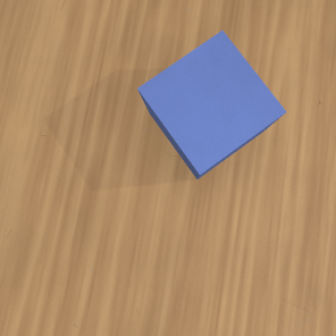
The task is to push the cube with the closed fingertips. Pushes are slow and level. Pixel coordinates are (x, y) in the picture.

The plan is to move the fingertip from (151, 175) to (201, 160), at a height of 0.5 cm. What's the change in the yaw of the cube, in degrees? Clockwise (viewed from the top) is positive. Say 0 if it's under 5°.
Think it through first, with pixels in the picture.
In the picture, it goes mostly right.
The center of mass is at (208, 112). Projected to the push's height, it's at (206, 120).
The push's line passes below the center of mass.
Pushing right, below the center of mass, turns it counterclockwise.
Answer: -29
